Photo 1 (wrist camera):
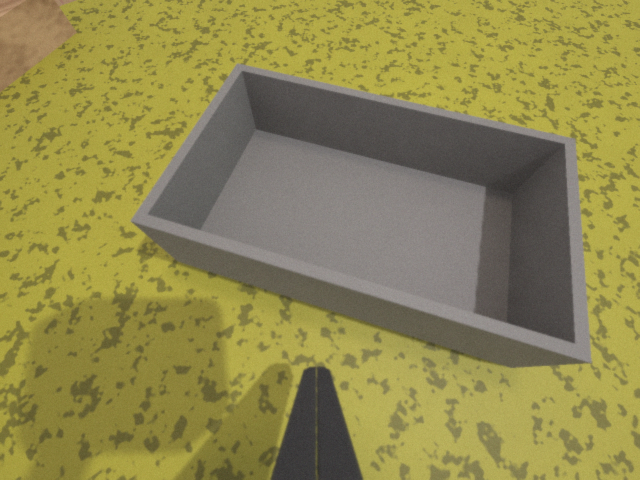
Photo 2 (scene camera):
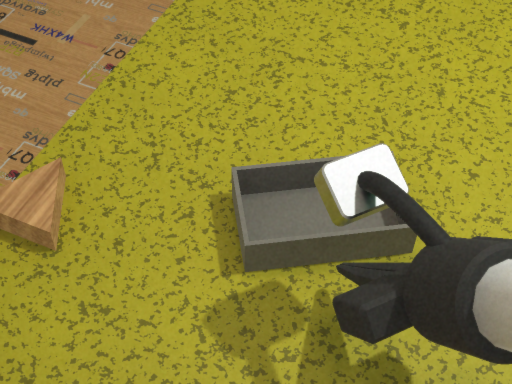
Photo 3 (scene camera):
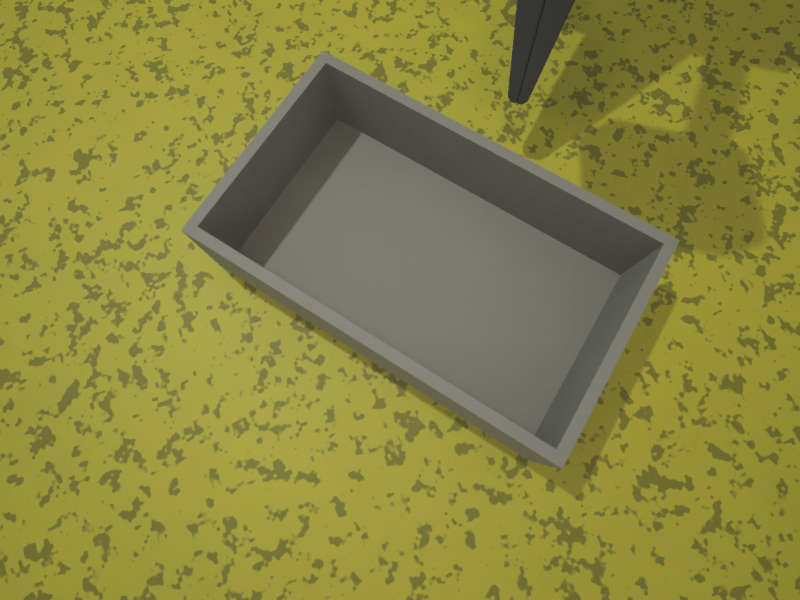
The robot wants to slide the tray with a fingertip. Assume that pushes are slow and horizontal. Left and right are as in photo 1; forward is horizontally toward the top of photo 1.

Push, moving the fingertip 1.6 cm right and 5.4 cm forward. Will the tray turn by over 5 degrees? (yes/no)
no

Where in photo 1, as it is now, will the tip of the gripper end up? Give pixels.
(361, 212)

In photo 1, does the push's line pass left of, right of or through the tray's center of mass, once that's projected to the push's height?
Through it

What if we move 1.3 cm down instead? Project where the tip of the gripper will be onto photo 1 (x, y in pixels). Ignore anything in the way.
(316, 373)

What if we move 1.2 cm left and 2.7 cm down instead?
(283, 374)

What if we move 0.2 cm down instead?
(316, 373)

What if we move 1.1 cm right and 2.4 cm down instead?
(345, 374)
